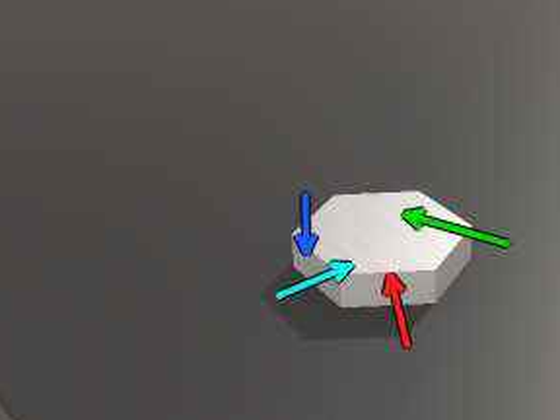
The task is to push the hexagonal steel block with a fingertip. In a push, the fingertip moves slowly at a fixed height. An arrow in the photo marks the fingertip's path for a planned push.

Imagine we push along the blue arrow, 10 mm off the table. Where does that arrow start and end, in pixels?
From [305, 195] to [306, 252]

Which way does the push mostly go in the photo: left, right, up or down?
down

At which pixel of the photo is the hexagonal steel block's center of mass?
[381, 246]

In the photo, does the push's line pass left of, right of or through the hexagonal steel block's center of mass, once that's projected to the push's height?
Left of it

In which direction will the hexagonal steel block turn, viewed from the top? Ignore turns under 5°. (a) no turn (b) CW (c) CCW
c
